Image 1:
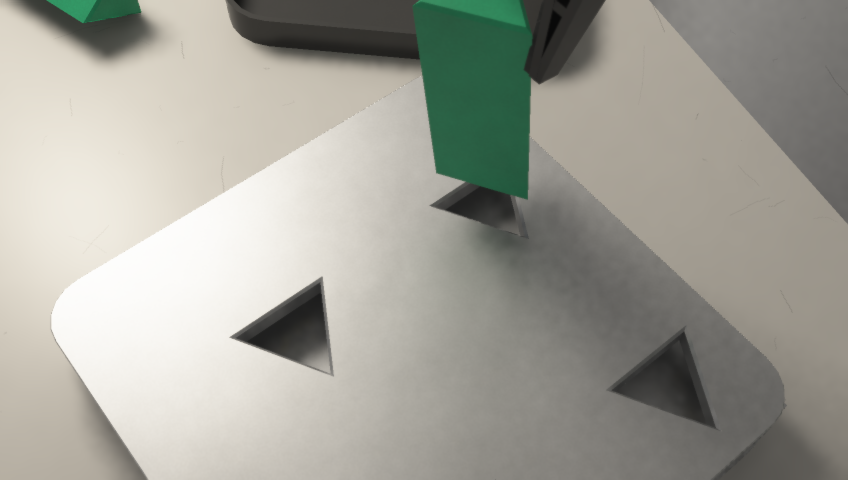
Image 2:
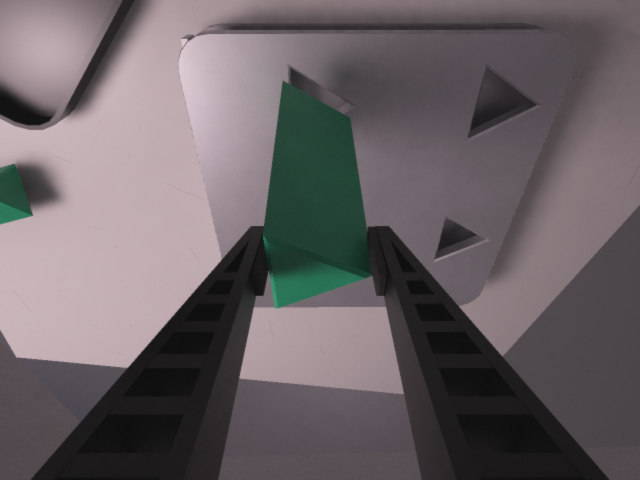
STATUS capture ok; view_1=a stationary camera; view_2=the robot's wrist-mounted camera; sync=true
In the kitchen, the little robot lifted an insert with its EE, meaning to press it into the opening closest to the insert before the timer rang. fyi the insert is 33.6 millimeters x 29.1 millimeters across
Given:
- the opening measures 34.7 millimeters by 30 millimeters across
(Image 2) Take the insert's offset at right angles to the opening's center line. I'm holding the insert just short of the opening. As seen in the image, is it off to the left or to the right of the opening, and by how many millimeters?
To the left, 2.2 mm
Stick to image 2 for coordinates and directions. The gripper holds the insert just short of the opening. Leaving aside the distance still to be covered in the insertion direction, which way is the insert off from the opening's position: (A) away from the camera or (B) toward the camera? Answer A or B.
B
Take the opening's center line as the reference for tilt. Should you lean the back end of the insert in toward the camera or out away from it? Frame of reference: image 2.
toward
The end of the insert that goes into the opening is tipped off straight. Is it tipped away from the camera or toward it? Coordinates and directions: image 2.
toward
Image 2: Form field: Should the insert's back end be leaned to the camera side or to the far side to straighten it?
The back end should be leaned 8° to the camera side.
